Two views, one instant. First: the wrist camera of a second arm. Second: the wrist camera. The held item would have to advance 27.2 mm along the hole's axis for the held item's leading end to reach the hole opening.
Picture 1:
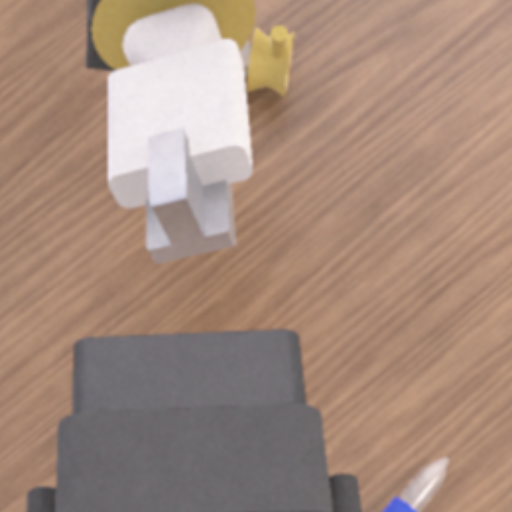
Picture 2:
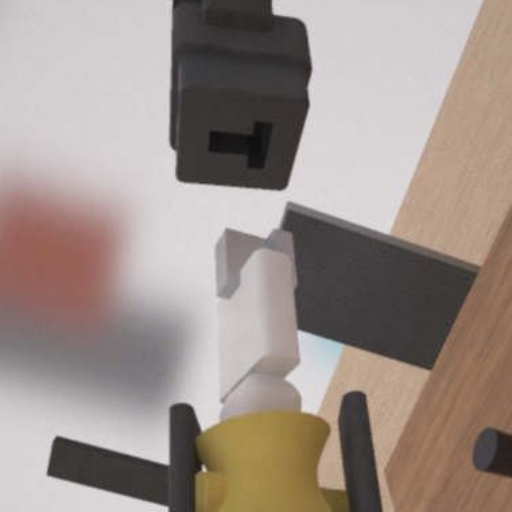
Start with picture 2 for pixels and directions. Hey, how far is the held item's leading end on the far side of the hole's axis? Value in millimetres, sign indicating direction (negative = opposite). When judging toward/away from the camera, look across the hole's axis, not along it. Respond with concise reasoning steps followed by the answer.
Picture 2: leading end at (249, 243), hole at (239, 144)
Picture 1: leading end at (182, 229), hole at (188, 389)
Let g be the gap along the axis, d the offset away from picture 2's camera, and s the offset to the right in picture 2
s ≈ 0.9 mm
In picture 2 it looks 18.6 mm out along the axis: 0.68 g + 0.73 d = 18.6
In picture 1 it looks 23.0 mm out along the axis: 0.86 g - 0.09 d - 0.5 s = 23.0
Solving: g = 27.3 mm, d = 0.1 mm
Answer: 0.1

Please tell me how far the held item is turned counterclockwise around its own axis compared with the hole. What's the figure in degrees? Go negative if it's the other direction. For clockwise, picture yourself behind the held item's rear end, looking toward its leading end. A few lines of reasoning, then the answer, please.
Across its leading end, its midline runs from (221, 235) to (275, 250)
Matched to the hole, that would run from (219, 241) to (278, 245)
So it's rolled about 16° clockwise
Answer: -16

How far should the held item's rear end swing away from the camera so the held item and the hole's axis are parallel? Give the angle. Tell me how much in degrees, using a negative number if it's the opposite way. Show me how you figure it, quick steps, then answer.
Leading end at (249, 243)
50 mm back along its center line: (263, 482)
If it were straight, that would be at (263, 482)
The difference has a component of 0.0 px toward the camera
At about 1.7 px/mm, that's 0.0 / 1.7 = 0.0 mm
Its rear end leans asin(0.0 / 50) = 0° that way
Answer: 0

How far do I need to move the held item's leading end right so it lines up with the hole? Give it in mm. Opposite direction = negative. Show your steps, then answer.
Leading end at (249, 243), hole at (239, 144)
Gap along the axis ≈ 27.2 mm
Pushed straight in, it lands at (243, 145)
Its miss has a component of 4.1 px right
Scale that way ≈ 4.52 px/mm
Offset = 4.1 / 4.52 = 0.9 mm
Answer: -0.9

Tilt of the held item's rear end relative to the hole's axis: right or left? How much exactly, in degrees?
0°
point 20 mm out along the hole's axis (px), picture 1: (183, 265)
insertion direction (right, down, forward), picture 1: [0.04, 0.90, -0.43]
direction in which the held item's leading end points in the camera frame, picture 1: [0.04, 0.90, -0.43]
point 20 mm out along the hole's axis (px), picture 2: (243, 214)
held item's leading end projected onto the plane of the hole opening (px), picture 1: (189, 392)
